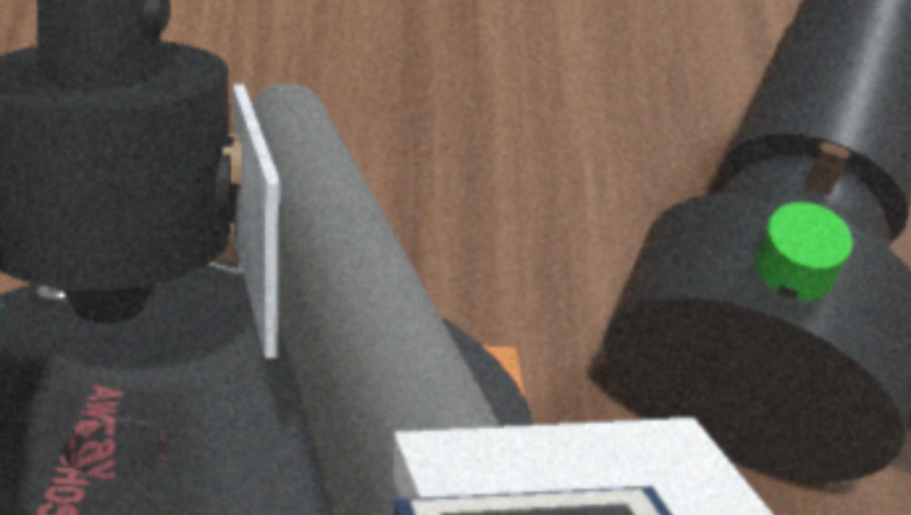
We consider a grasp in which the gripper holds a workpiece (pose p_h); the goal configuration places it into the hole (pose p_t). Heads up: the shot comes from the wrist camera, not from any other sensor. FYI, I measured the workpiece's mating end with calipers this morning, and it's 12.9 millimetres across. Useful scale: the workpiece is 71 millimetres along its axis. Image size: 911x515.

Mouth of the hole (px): (115, 446)
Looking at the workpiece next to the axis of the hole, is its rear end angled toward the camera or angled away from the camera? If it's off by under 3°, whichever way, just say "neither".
neither
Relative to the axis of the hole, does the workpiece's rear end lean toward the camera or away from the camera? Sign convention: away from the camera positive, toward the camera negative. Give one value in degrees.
0.0
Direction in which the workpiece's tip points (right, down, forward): [0.01, 0.97, 0.25]
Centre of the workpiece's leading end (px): (109, 307)
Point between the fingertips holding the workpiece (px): (107, 163)
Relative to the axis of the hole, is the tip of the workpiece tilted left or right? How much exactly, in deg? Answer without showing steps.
0.6° right
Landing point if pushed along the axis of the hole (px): (111, 398)
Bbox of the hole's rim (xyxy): [63, 419, 167, 476]
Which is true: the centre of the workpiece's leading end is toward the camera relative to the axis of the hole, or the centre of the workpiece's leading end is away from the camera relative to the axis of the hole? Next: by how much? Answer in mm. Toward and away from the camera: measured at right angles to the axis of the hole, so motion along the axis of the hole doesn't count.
12 mm away
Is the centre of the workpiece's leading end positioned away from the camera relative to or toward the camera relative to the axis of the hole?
Away
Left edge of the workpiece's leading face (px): (74, 308)
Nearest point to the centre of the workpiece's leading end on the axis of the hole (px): (113, 349)
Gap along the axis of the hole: 14 mm
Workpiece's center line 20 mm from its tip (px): (104, 169)
